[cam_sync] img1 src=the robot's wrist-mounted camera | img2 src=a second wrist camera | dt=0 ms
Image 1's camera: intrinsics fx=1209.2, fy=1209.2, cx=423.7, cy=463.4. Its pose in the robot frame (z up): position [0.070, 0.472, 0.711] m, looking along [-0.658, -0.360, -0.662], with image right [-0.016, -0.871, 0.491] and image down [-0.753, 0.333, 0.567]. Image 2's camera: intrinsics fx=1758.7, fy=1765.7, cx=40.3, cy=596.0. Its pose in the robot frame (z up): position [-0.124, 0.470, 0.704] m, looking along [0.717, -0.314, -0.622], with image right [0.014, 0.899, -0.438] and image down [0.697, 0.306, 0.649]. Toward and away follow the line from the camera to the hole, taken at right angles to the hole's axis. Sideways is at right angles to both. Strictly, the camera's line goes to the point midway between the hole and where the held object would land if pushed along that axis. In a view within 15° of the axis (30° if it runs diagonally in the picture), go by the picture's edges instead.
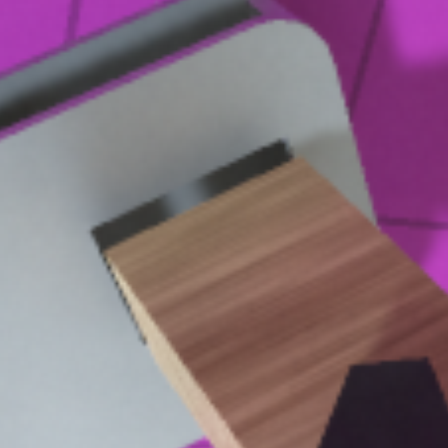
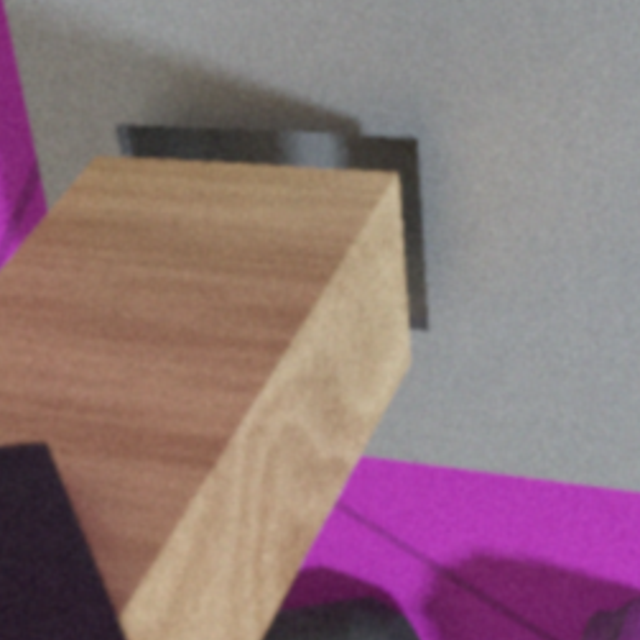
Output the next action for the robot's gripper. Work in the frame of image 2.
It's lined up and straight, so guide it straight in.
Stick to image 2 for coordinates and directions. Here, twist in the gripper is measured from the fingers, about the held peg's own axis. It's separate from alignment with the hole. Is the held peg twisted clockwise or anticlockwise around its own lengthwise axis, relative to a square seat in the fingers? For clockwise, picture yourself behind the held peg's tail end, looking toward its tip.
anticlockwise
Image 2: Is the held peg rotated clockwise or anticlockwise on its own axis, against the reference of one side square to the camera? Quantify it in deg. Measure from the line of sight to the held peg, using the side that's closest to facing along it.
36° anticlockwise
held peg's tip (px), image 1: (227, 261)
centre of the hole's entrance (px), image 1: (213, 242)
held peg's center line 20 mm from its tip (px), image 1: (284, 329)
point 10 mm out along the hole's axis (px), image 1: (239, 273)
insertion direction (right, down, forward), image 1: [-0.49, -0.57, 0.66]
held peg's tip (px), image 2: (253, 259)
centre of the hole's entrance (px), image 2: (271, 227)
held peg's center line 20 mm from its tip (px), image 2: (173, 375)
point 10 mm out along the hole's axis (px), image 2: (235, 281)
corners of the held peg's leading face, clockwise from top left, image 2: (96, 155), (397, 172), (410, 362), (129, 332)
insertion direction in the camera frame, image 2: [0.44, -0.65, 0.62]
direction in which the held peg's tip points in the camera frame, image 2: [0.44, -0.65, 0.62]
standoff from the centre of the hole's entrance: 5.9 mm
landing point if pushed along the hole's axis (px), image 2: (274, 227)
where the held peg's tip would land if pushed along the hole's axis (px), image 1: (211, 243)
